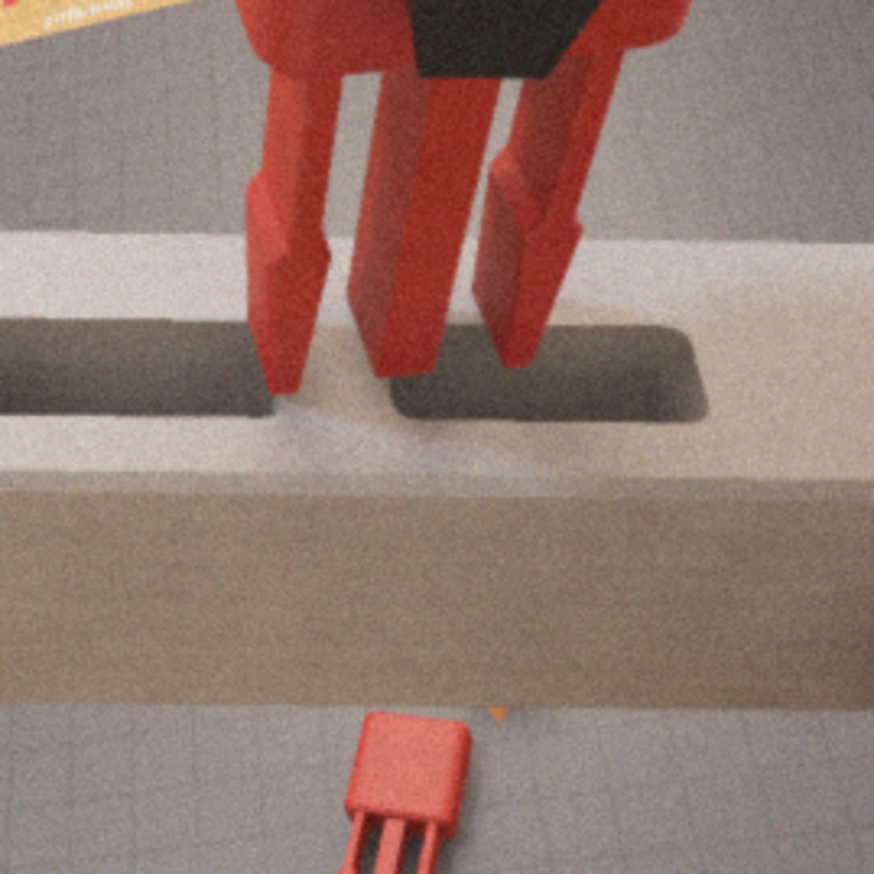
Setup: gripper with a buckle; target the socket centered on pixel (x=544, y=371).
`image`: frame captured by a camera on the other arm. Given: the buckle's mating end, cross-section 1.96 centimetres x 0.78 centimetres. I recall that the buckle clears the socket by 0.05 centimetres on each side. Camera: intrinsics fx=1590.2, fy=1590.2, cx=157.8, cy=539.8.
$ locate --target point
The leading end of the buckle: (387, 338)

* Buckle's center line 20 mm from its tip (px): (437, 86)
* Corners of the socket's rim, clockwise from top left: (381, 321), (687, 325), (714, 424), (393, 420)
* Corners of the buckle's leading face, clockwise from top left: (245, 312), (496, 284), (532, 365), (271, 396)
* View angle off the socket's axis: 45°
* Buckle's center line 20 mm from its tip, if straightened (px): (434, 87)
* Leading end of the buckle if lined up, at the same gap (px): (544, 369)
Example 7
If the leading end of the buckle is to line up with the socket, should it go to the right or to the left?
Right
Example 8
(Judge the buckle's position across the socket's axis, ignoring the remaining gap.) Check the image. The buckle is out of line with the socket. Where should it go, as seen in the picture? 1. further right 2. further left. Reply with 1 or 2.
1
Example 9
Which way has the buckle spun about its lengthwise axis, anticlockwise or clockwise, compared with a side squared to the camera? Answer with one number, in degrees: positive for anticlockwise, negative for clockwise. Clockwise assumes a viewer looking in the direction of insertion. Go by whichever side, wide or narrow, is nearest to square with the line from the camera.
+23
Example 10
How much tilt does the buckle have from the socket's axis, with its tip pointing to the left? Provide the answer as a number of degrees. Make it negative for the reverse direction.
0
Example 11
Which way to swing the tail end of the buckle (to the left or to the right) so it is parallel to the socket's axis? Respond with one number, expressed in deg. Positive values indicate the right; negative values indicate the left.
0
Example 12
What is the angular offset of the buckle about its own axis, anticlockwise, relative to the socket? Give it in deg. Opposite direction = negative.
+10
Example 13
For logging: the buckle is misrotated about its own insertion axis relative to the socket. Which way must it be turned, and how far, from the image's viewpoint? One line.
clockwise 10 degrees
